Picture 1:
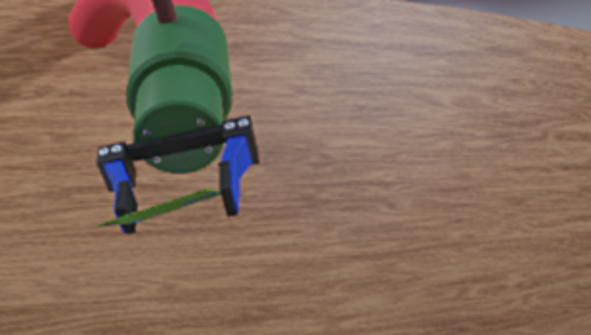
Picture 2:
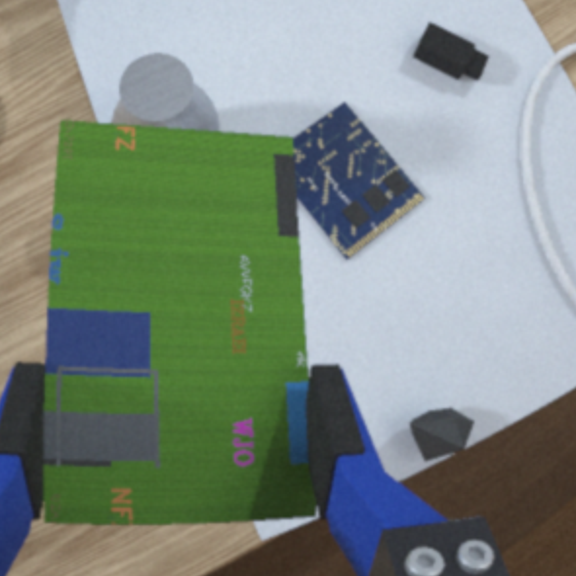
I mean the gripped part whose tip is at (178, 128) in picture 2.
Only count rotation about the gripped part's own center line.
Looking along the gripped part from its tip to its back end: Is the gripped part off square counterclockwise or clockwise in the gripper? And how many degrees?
8° counterclockwise
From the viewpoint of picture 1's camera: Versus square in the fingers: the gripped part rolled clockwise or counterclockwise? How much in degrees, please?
8° counterclockwise
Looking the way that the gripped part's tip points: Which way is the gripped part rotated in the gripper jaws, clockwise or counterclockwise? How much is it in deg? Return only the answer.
8° clockwise
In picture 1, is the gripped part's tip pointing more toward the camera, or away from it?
Toward
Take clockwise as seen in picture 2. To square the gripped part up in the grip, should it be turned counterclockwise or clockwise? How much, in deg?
8° counterclockwise
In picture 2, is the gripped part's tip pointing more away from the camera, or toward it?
Away
